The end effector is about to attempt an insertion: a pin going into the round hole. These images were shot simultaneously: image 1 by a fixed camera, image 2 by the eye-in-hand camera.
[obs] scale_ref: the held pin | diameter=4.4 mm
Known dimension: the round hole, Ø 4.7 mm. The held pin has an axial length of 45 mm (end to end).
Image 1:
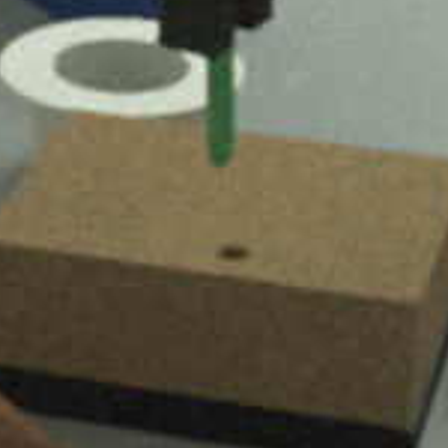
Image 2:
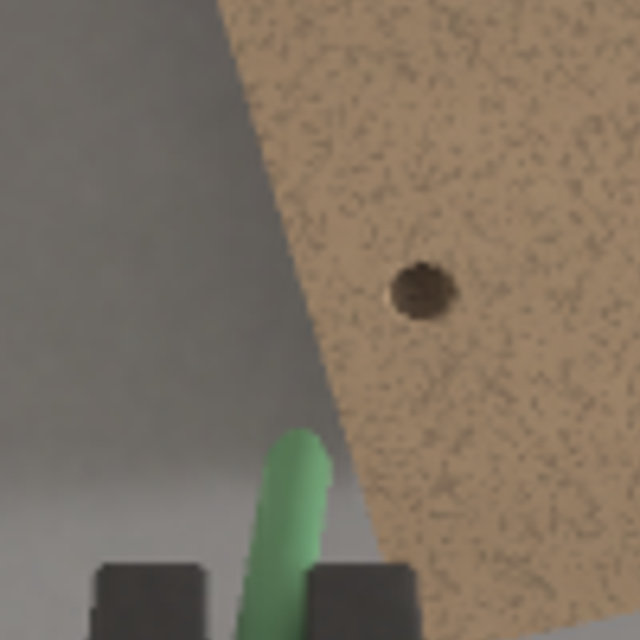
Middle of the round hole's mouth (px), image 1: (233, 252)
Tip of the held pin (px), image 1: (219, 162)
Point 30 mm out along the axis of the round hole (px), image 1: (243, 82)
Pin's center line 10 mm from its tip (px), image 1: (220, 106)
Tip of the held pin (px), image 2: (300, 446)
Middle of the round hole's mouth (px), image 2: (421, 294)
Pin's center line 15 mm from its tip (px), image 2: (282, 564)
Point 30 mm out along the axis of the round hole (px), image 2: (443, 506)
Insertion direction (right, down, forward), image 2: [0.00, -0.49, 0.87]
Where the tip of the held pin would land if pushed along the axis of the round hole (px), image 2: (297, 309)
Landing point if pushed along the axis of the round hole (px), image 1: (213, 276)
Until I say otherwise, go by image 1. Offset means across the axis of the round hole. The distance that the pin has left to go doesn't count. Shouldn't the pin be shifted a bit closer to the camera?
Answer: No
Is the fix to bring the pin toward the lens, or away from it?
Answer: Away from the lens, 9 mm.
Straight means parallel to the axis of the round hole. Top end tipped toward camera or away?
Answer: toward
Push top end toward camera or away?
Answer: away
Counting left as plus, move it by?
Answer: -3 mm
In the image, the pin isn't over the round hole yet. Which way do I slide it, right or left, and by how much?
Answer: Right, 3 mm
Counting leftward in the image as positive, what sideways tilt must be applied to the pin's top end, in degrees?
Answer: -2.4°
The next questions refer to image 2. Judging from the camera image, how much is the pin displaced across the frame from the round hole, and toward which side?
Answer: 9 mm toward the left
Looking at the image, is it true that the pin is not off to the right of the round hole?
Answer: Yes
